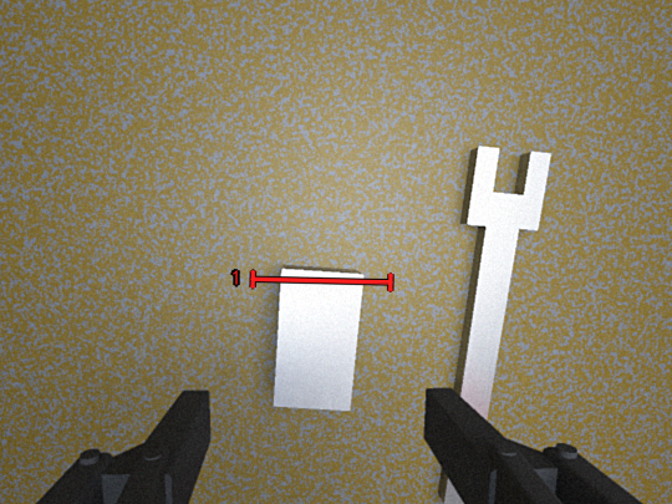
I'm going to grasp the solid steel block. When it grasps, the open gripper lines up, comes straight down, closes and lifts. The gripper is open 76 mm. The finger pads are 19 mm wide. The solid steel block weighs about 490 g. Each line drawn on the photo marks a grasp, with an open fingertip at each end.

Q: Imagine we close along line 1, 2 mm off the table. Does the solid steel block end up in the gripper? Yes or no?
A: Yes
